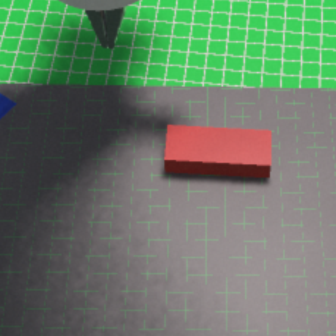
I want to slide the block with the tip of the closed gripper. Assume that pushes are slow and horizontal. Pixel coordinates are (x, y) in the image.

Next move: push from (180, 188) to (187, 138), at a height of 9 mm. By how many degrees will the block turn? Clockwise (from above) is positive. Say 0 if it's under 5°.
31
